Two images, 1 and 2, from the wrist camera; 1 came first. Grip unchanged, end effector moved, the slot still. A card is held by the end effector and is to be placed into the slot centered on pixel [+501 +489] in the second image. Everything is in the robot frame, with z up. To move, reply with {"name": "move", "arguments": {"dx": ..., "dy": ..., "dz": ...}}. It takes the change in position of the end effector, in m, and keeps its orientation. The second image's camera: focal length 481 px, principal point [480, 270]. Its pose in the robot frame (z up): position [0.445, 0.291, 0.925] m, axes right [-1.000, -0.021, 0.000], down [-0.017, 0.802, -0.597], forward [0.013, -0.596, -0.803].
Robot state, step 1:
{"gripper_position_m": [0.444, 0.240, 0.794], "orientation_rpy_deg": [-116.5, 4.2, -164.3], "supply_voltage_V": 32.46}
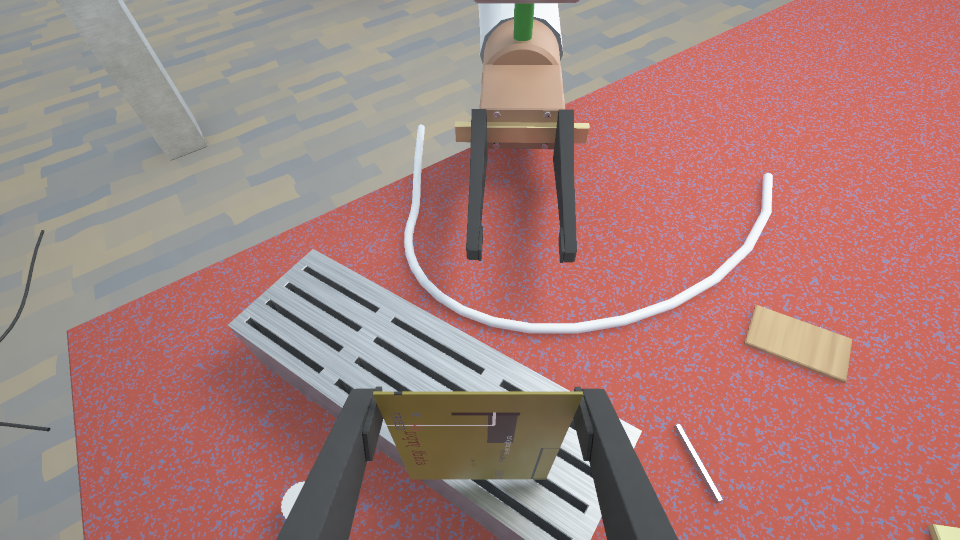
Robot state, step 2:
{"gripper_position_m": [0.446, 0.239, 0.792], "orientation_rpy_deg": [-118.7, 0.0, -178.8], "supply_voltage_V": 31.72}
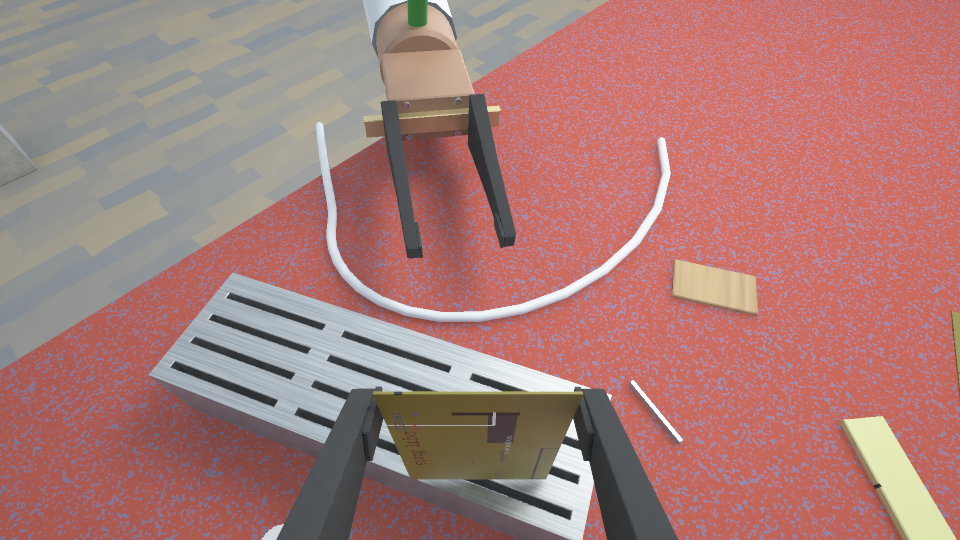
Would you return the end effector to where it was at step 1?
{"name": "move", "arguments": {"dx": -0.002, "dy": 0.001, "dz": 0.002}}
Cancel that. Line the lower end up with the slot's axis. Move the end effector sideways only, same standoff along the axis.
{"name": "move", "arguments": {"dx": -0.009, "dy": 0.003, "dz": 0.000}}
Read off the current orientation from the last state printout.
[-118.7, 0.0, -178.8]
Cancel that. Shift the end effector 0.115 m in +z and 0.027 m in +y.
{"name": "move", "arguments": {"dx": 0.000, "dy": 0.027, "dz": 0.115}}
